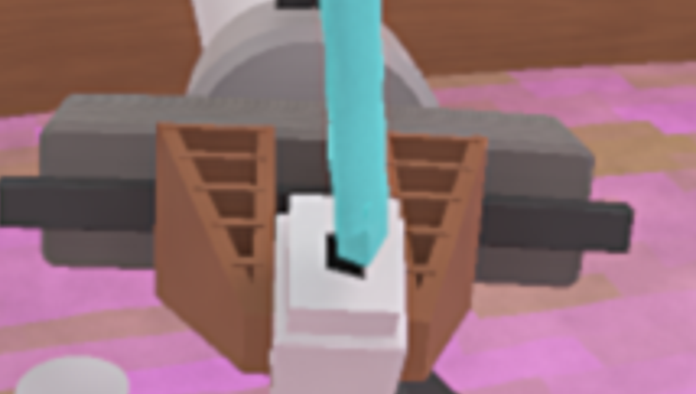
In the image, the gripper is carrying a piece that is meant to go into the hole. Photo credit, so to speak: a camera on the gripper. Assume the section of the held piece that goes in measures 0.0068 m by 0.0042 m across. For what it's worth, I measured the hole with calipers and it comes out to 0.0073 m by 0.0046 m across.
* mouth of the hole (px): (345, 251)
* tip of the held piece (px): (362, 248)
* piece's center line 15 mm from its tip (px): (357, 135)
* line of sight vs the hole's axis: 32°
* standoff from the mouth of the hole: 5 mm
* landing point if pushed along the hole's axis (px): (358, 270)
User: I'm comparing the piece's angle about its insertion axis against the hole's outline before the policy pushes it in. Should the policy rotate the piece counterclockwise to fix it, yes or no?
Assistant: Yes.
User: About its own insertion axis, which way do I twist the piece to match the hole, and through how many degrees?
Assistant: Counterclockwise, through 21 degrees.
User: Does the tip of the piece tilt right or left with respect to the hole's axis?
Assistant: right
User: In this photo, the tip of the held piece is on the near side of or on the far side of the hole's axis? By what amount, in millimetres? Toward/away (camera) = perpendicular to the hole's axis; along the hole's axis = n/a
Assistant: 2 mm to the near side
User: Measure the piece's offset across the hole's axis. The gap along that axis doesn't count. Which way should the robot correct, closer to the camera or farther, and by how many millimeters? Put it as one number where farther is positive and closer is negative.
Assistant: +2 mm
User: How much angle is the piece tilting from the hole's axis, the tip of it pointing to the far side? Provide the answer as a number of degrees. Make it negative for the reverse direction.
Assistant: -21
